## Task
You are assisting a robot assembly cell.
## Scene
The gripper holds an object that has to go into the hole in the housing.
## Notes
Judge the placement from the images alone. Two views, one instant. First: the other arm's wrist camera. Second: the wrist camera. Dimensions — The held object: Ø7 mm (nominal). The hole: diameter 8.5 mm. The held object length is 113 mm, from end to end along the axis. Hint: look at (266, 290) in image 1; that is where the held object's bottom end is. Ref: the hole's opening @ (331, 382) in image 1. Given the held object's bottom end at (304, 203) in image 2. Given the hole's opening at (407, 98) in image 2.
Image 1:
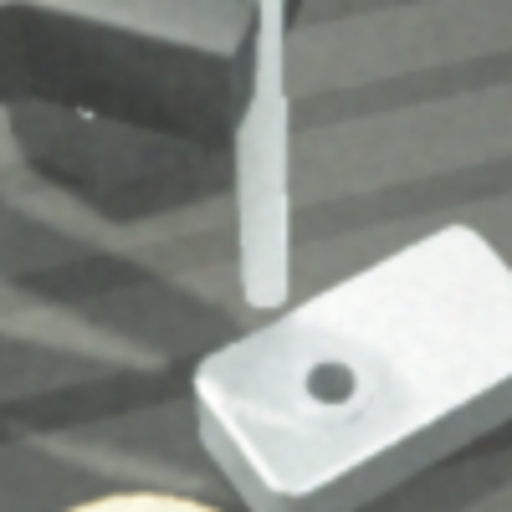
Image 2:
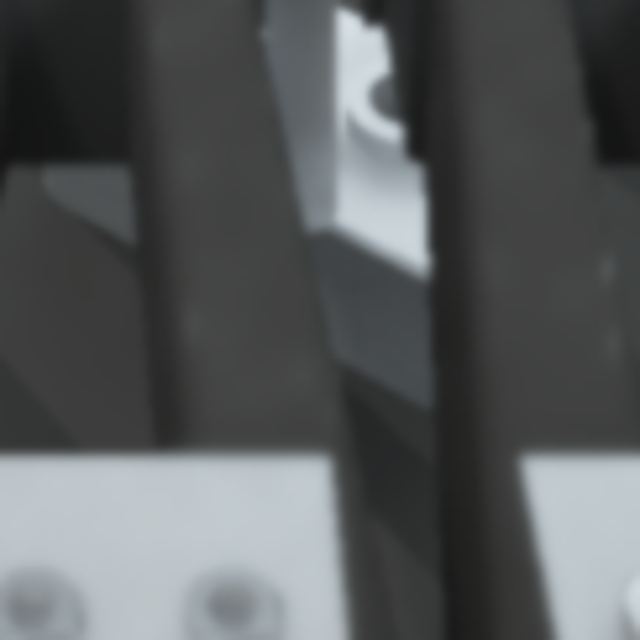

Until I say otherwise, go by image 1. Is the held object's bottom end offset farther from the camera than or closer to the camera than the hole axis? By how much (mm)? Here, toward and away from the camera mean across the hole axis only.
Farther, 16.2 mm
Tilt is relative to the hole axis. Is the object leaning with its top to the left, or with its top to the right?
Top to the left
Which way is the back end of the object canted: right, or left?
It's canted left.
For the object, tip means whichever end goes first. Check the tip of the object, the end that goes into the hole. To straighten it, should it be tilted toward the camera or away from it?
Away from it
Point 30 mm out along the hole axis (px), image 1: (342, 266)
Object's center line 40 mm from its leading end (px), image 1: (257, 105)
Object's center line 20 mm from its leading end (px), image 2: (301, 56)
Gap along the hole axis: 1.0 mm
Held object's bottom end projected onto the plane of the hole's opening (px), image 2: (304, 211)
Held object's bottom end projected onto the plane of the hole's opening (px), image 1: (266, 294)
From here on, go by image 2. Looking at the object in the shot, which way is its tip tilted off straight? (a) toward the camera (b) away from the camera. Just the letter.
b
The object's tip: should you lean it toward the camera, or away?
toward
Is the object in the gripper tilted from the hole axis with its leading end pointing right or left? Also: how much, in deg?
Right, 1.8 deg
